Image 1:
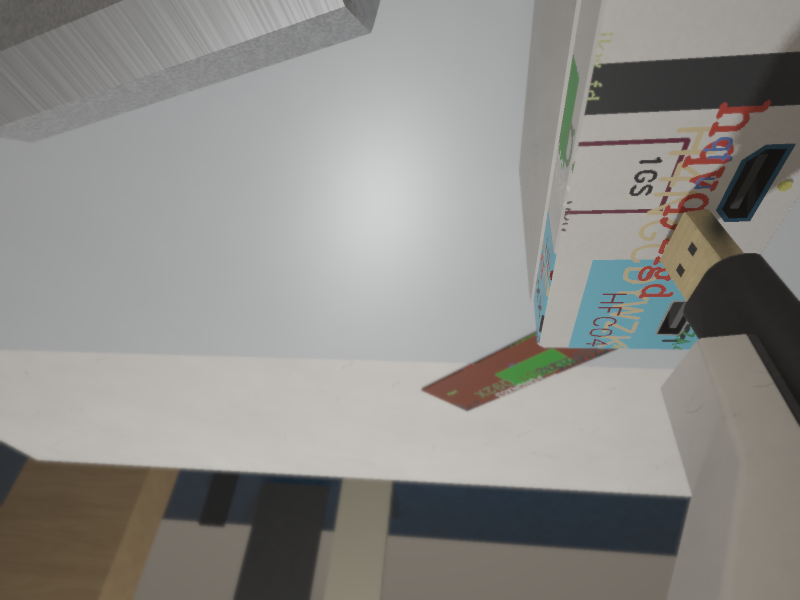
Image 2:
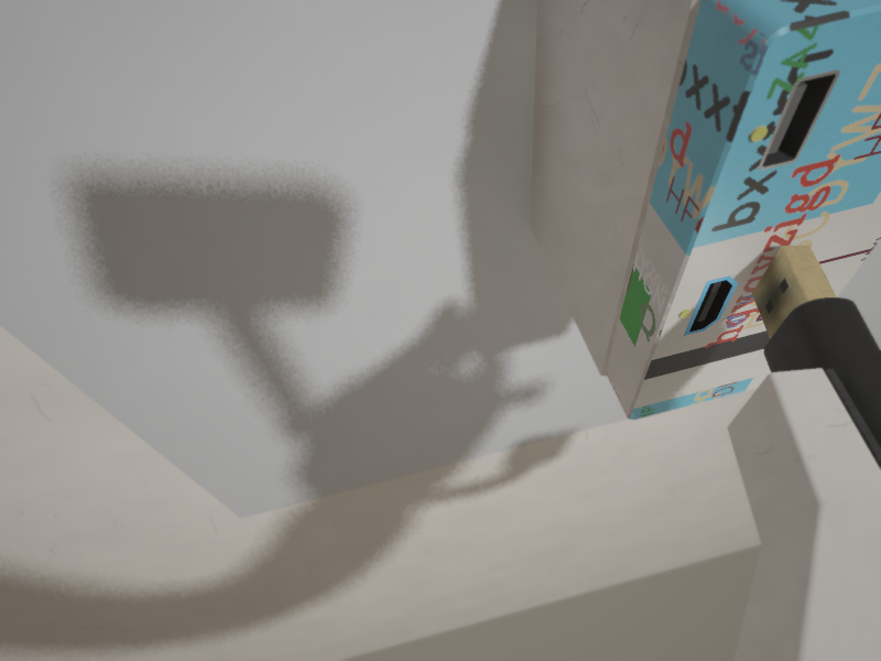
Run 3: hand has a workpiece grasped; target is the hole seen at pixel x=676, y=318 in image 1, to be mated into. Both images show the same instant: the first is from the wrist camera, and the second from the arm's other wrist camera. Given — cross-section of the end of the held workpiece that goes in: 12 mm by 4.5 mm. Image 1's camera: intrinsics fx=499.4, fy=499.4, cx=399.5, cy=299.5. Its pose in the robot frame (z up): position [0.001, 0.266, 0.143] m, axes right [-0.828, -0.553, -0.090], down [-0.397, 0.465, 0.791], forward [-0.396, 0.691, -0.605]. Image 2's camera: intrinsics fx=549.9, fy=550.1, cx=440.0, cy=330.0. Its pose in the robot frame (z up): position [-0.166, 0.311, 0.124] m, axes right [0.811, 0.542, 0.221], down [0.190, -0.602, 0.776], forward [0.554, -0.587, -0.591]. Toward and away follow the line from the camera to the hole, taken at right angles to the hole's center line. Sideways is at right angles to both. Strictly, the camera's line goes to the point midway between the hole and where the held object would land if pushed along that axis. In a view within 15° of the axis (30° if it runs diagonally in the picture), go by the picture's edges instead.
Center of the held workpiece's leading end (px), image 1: [682, 235]
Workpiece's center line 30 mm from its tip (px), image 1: [788, 381]
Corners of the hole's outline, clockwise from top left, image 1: [673, 301], [697, 301], [678, 334], [656, 333]
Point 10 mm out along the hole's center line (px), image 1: [687, 357]
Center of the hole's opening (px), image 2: [796, 123]
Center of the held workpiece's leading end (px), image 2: [778, 269]
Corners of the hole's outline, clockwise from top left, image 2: [798, 81], [837, 72], [794, 159], [761, 167]
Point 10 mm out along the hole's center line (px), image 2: [848, 171]
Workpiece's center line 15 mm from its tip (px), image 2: [812, 344]
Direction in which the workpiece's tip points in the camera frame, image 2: [0.02, -0.81, 0.58]
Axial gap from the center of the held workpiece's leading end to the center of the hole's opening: 2.1 mm
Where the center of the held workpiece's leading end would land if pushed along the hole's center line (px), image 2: [771, 261]
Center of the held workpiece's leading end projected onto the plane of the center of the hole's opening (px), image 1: [679, 227]
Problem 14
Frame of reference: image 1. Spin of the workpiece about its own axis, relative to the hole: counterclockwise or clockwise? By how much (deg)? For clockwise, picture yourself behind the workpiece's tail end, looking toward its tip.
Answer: Clockwise, 3°
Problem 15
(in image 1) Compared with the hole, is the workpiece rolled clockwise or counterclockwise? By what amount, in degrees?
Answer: Clockwise, 3°
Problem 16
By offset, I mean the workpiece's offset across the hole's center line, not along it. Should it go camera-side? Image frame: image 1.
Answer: No.
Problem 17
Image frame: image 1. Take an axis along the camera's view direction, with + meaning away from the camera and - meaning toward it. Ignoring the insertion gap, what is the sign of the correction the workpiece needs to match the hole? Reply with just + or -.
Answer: +
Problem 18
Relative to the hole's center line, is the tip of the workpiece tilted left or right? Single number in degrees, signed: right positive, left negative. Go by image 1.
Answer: -12
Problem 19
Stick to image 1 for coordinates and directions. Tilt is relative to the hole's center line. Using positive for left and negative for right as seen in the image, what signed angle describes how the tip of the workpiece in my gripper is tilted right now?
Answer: 12°
